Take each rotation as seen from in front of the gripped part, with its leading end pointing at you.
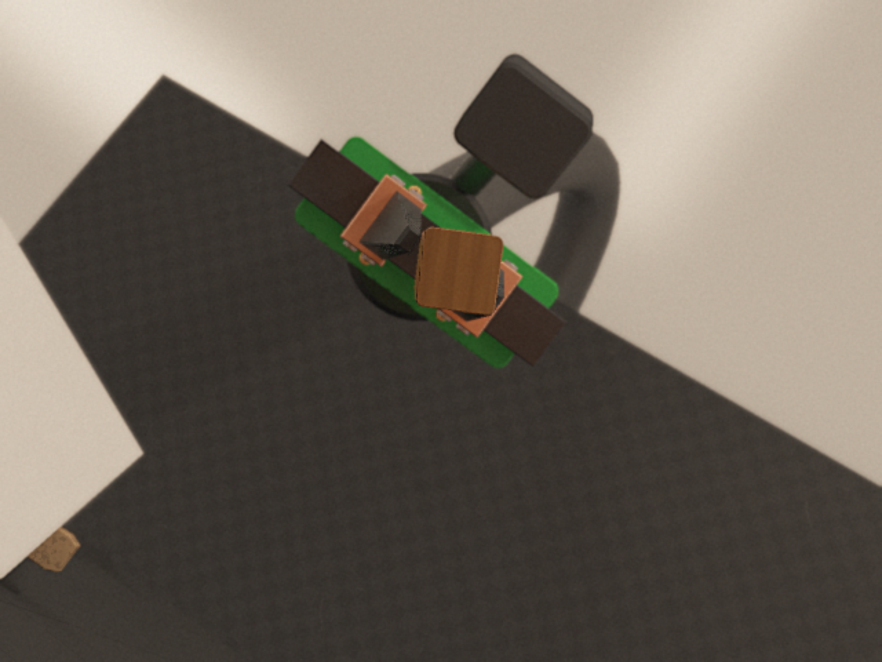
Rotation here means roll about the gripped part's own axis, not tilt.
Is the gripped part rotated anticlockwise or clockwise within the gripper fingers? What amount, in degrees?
29.1° anticlockwise
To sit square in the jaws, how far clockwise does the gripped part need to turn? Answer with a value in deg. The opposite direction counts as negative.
29.1
